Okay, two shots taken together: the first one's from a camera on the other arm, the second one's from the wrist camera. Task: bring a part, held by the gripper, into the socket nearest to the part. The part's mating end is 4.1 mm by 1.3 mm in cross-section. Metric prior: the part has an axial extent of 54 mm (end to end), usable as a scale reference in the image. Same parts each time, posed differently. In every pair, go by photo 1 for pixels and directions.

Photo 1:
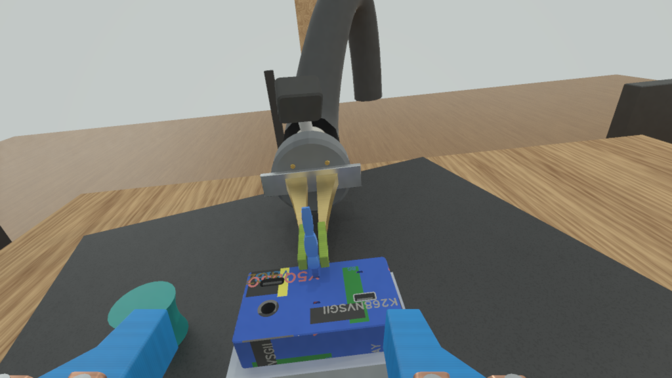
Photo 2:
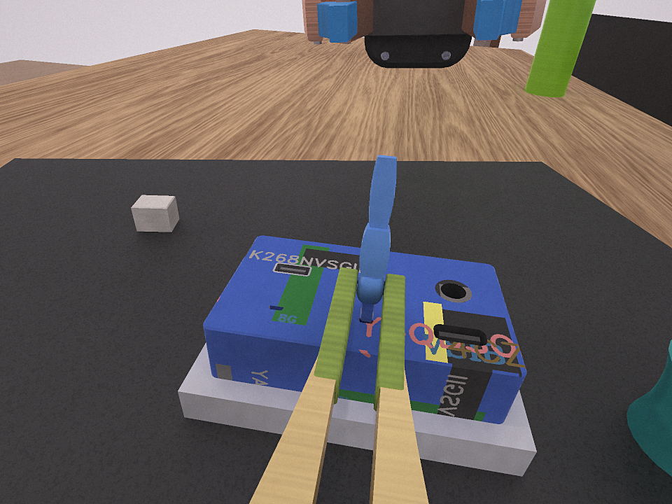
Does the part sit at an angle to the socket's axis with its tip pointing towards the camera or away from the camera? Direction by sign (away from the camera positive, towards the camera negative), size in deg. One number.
0
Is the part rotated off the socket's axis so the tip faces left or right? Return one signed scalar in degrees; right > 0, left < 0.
0
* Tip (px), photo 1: [315, 276]
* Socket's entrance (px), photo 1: [315, 276]

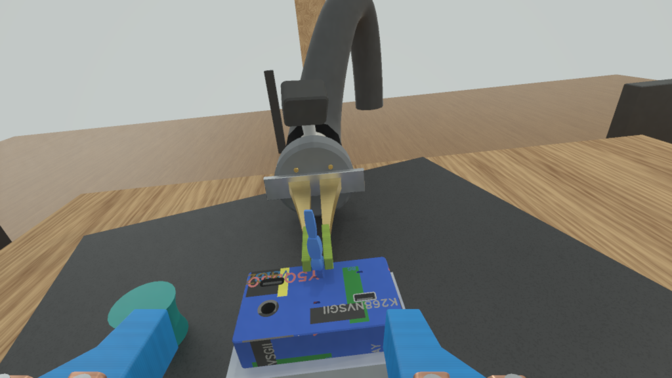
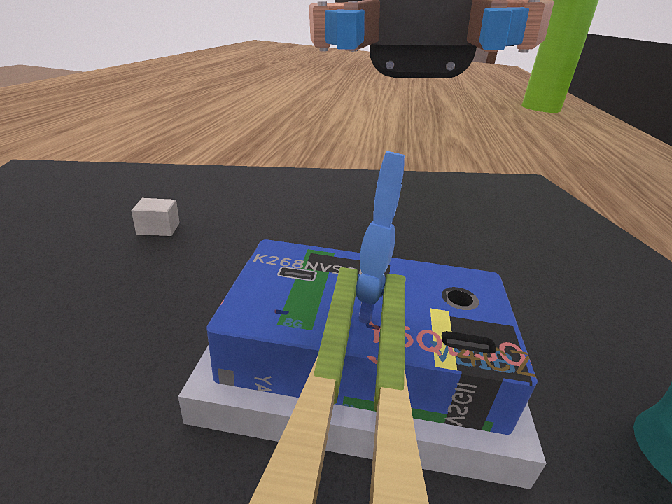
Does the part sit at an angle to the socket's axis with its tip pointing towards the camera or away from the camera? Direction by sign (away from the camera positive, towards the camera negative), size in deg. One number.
2
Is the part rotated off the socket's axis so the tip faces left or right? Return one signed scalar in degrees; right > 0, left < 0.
2
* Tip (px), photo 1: [320, 277]
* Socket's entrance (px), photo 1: [315, 276]

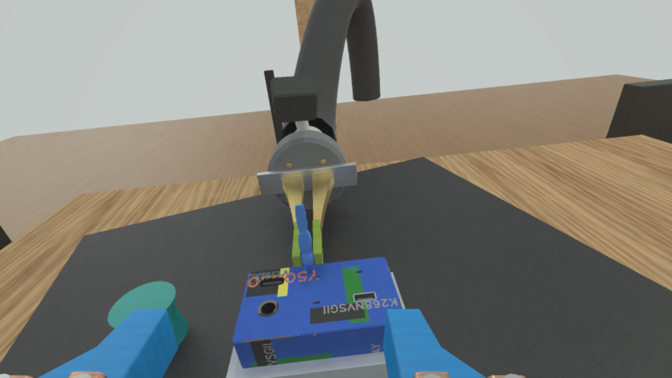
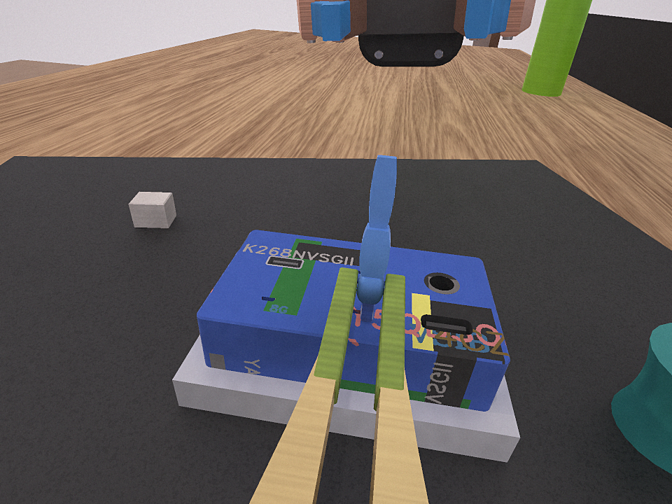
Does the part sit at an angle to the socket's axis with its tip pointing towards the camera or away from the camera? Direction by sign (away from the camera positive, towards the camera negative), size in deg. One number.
0
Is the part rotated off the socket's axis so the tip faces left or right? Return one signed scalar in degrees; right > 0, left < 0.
0
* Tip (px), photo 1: [310, 273]
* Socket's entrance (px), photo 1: [315, 276]

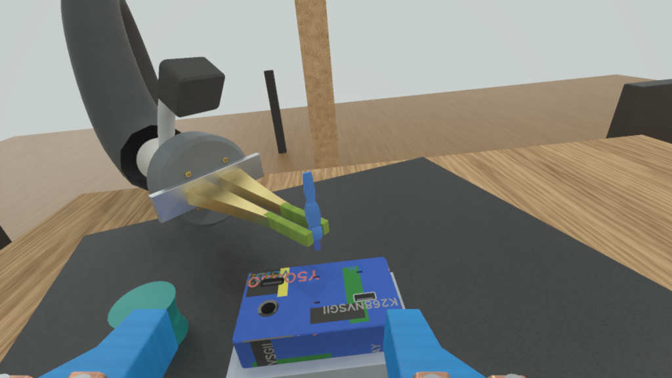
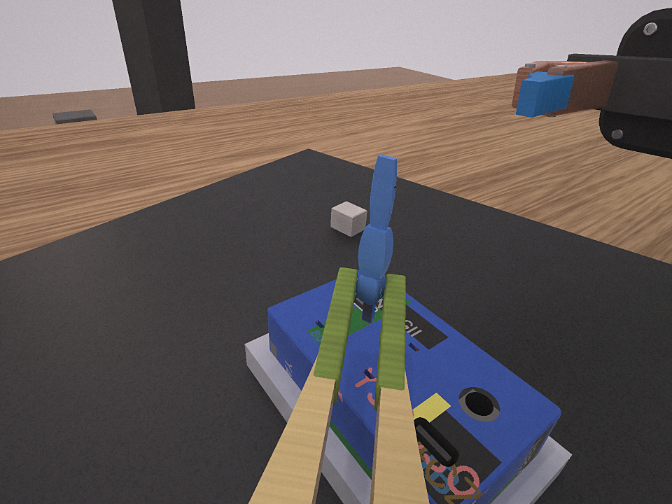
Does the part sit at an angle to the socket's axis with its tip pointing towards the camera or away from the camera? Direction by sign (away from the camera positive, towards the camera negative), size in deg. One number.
0
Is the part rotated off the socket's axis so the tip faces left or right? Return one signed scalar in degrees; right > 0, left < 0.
0
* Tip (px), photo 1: [317, 249]
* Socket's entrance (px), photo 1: [315, 276]

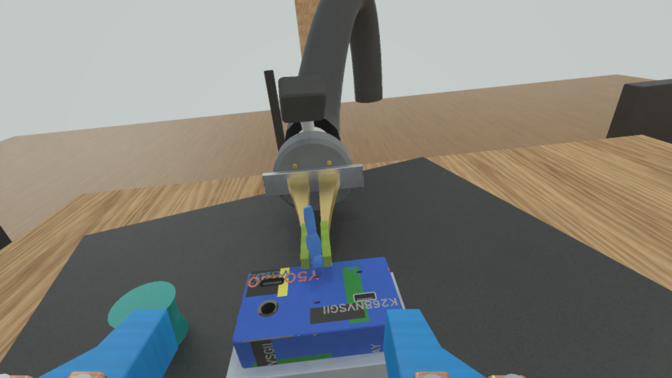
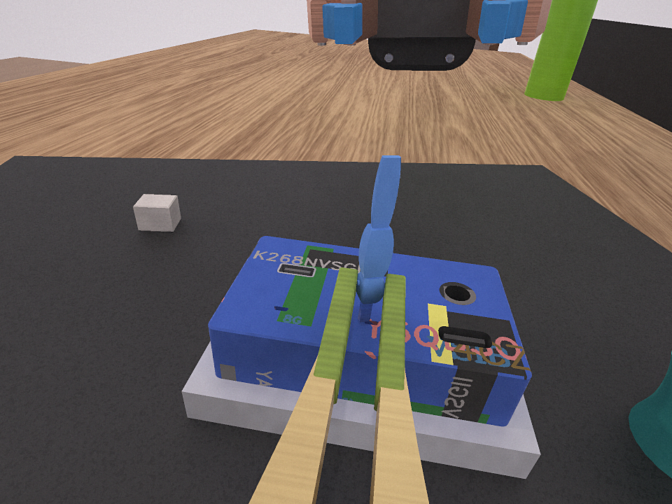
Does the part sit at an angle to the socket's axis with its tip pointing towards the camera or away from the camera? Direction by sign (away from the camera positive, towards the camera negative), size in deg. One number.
0
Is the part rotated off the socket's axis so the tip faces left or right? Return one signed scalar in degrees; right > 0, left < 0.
1
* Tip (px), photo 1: [319, 275]
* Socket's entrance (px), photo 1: [315, 276]
